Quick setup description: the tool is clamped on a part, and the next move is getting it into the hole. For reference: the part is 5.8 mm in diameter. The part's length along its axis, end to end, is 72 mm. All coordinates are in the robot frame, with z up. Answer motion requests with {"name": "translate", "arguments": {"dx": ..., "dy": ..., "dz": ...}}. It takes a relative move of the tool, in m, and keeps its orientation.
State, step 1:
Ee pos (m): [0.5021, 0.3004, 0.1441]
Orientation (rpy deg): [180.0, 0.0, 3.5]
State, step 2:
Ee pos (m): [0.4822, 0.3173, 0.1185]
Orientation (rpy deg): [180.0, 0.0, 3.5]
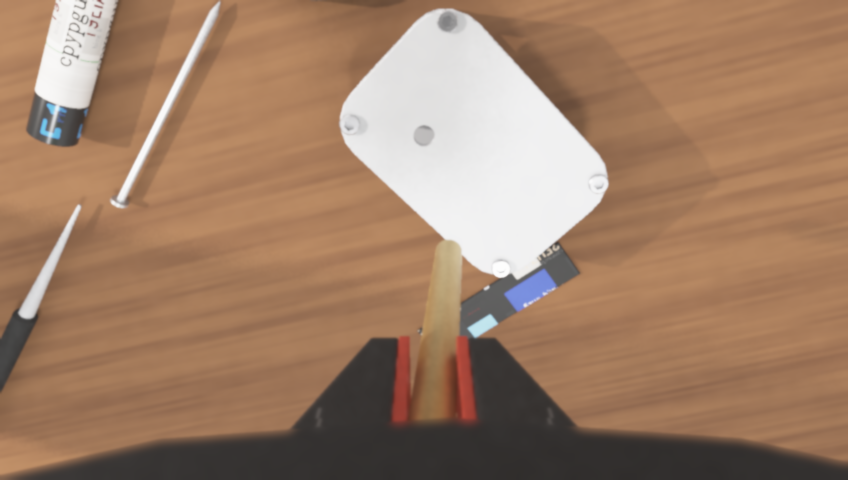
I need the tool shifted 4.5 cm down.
{"name": "translate", "arguments": {"dx": 0.0000, "dy": 0.0000, "dz": -0.0450}}
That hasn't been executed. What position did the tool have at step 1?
[0.5021, 0.3004, 0.1441]
